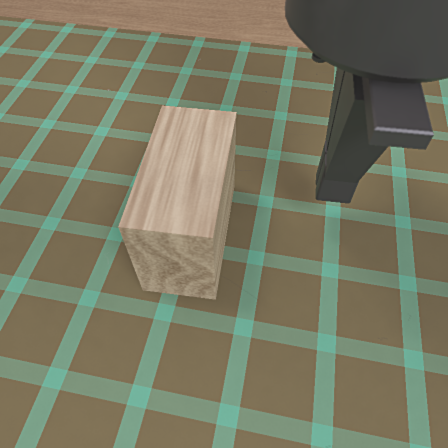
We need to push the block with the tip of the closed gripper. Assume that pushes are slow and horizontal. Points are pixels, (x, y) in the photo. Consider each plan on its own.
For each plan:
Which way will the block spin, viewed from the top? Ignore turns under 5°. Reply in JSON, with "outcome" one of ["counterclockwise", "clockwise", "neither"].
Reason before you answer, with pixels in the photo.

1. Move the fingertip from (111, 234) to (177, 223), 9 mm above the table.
Center of mass: (188, 202)
Looking along the push, its line passes 1 mm left of the center of mass.
That leaves almost no lever to turn it.
Answer: {"outcome": "neither"}

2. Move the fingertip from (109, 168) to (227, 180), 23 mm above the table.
Center of mass: (188, 202)
Looking along the push, its line passes 19 mm left of the center of mass.
Pushing on the left turns it clockwise.
Answer: {"outcome": "clockwise"}

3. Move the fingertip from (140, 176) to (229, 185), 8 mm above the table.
Center of mass: (188, 202)
Looking along the push, its line passes 29 mm left of the center of mass.
Pushing on the left turns it clockwise.
Answer: {"outcome": "clockwise"}
